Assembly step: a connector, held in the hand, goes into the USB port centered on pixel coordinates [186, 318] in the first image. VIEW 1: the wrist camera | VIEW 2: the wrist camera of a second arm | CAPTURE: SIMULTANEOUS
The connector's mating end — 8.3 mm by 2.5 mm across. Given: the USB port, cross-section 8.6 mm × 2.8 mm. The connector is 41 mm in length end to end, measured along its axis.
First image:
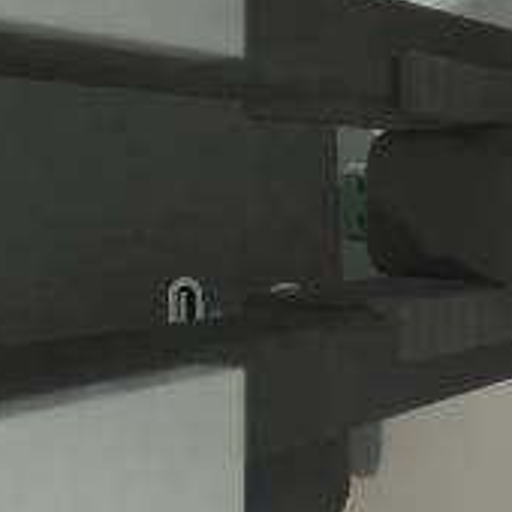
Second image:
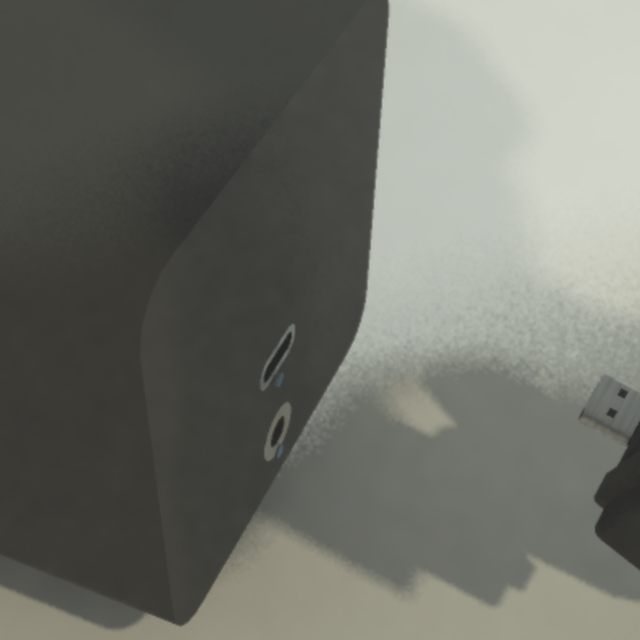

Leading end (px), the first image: (350, 202)
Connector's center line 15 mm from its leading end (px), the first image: (447, 203)
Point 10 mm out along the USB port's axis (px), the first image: (223, 315)
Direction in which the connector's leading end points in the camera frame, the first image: [-0.74, 0.00, 0.67]
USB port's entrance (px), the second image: (277, 357)
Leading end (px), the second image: (590, 396)
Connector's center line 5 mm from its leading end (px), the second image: (626, 415)
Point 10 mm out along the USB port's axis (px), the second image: (350, 382)
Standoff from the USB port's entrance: 38.2 mm
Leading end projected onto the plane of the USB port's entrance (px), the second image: (312, 303)
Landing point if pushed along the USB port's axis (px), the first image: (186, 233)
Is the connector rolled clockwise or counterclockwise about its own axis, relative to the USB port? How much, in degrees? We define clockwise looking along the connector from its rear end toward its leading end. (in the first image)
2° counterclockwise
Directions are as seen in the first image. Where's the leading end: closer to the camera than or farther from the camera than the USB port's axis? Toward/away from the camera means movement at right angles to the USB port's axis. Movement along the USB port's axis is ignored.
Farther
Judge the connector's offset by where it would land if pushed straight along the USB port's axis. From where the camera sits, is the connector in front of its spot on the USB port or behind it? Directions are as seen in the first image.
behind
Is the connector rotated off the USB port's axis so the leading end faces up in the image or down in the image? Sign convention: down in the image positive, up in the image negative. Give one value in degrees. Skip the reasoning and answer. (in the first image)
-7
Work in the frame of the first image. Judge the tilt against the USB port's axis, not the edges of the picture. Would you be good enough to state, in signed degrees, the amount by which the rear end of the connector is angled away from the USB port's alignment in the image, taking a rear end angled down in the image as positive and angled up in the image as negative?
+7°
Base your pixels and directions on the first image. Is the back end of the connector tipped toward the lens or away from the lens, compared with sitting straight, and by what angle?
Away from the lens, 6°
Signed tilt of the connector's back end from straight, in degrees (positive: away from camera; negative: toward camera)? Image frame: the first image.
+6°
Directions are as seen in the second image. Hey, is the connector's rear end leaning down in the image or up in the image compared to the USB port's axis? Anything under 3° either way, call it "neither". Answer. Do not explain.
Down
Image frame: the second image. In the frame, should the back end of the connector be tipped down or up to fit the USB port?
up
